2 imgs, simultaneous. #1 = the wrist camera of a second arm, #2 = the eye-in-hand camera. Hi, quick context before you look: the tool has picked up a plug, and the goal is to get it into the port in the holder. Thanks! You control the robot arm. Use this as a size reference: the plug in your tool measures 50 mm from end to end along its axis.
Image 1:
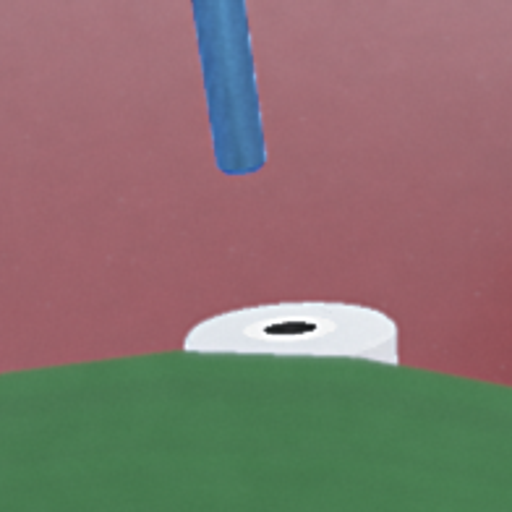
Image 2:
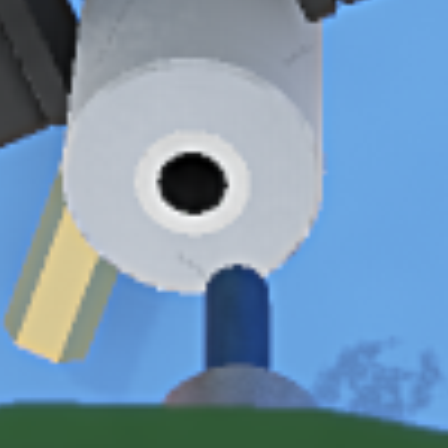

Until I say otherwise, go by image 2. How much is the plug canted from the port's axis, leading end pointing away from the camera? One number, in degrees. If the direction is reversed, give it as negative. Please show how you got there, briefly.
Leading end at (237, 290)
10 mm back along its center line: (238, 373)
If it were straight, that would be at (233, 385)
The difference has a component of 11.3 px toward the camera
At about 14.28 px/mm, that's 11.3 / 14.28 = 0.8 mm
Its back end leans asin(0.8 / 10) = 5° that way, so its leading end points away from the camera
Final answer: 5
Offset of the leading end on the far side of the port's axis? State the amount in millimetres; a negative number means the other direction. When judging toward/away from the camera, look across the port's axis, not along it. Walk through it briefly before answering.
Image 2: leading end at (237, 290), port at (192, 183)
Image 1: leading end at (242, 170), port at (290, 328)
Let g be the gap along the axis, d the offset away from image 2's camera, and s the offset to the right in image 2
s ≈ 3.1 mm
In image 2 it looks 6.1 mm out along the axis: 0.51 g + 0.86 d - 0.02 s = 6.1
In image 1 it looks 12.3 mm out along the axis: 0.97 g + 0.22 d + 0.14 s = 12.3
Solving: g = 12.3 mm, d = -0.1 mm
Final answer: -0.1
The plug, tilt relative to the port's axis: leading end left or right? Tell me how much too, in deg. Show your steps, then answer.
Leading end at (237, 290)
10 mm back along its center line: (238, 373)
If it were straight, that would be at (233, 385)
The difference has a component of 3.9 px right
At about 17.01 px/mm, that's 3.9 / 17.01 = 0.2 mm
Its back end leans asin(0.2 / 10) = 1° that way, so its leading end points left
Final answer: left, 1°
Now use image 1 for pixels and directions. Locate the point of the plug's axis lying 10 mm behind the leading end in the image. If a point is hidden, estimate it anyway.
(223, 35)
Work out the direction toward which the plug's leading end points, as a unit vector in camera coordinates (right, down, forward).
[0.11, 0.86, 0.49]
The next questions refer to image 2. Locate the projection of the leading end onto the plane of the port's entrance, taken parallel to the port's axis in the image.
(241, 182)
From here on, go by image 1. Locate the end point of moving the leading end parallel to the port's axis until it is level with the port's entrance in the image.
(255, 326)
